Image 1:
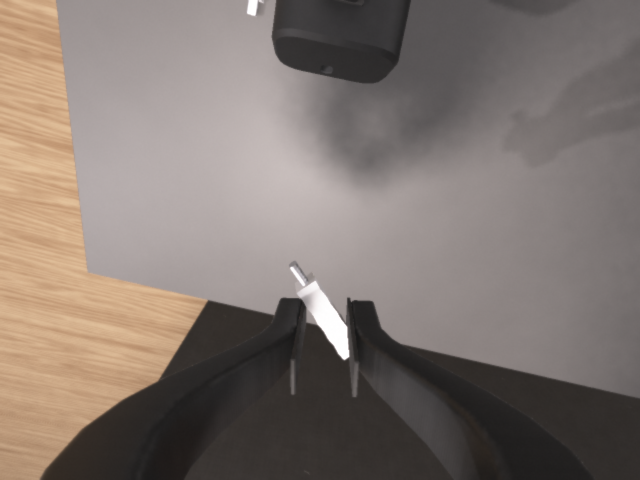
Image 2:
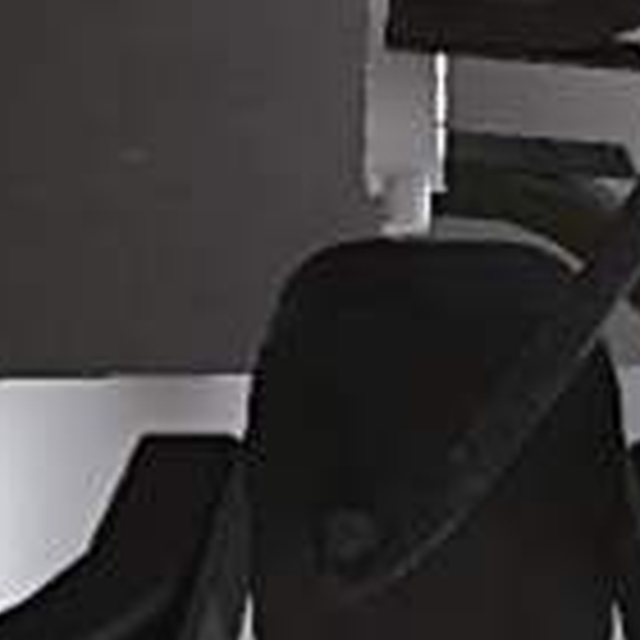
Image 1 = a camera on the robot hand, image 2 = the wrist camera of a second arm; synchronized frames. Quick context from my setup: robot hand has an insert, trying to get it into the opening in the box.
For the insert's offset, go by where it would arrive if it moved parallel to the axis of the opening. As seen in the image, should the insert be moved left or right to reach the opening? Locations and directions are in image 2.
Left
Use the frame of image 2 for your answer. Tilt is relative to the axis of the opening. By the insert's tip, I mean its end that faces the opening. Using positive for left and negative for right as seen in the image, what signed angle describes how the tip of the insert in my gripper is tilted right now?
-5°
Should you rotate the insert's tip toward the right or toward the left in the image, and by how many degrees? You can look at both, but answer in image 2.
Toward the left, 5°
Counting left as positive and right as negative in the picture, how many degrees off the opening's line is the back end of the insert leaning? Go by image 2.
5°
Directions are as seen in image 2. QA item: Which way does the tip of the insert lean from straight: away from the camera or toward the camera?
The tip leans 42° away from the camera.
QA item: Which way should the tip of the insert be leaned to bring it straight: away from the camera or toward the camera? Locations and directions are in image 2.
The tip should be leaned 42° toward the camera.
